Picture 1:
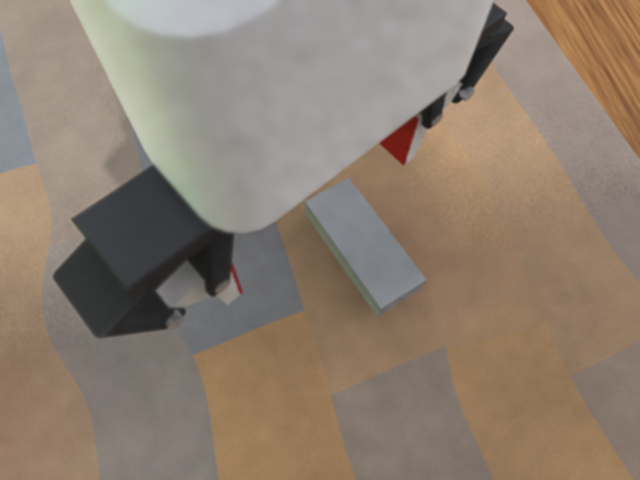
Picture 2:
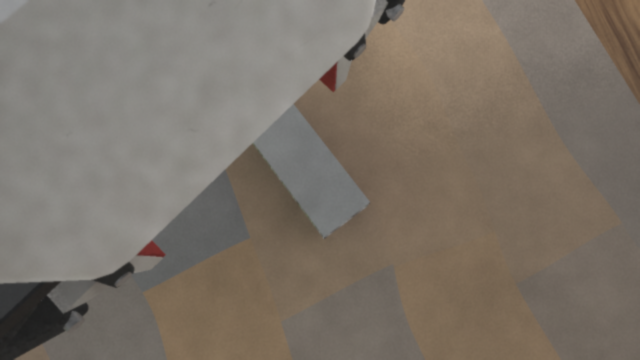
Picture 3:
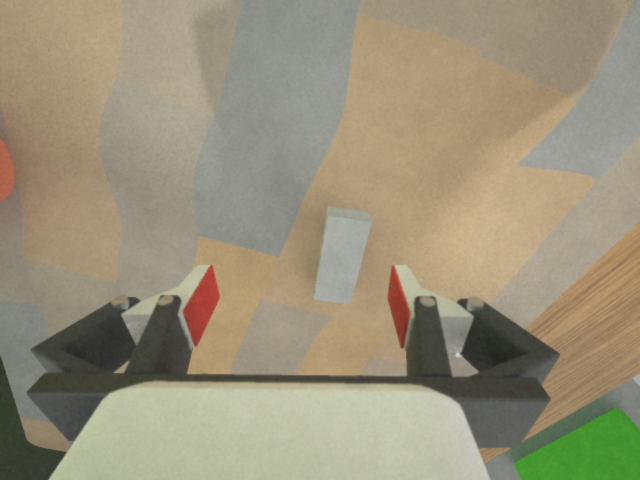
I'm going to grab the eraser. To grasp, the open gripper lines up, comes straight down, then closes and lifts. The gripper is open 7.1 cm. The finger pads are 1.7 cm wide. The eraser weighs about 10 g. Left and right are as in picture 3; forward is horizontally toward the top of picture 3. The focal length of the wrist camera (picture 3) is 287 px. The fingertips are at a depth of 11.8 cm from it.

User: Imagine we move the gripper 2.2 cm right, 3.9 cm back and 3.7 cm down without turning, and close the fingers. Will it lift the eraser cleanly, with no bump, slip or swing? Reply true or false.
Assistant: true

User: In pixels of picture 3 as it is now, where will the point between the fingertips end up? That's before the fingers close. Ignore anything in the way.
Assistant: [346, 294]

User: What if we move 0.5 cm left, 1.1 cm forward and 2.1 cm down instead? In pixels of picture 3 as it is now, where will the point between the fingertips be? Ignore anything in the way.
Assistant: [294, 233]

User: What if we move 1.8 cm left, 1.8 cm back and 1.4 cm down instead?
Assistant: [268, 291]

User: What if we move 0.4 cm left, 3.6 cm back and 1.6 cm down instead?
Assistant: [299, 316]

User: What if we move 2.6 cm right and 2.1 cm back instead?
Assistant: [361, 319]

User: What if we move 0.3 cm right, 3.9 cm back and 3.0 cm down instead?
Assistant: [313, 302]
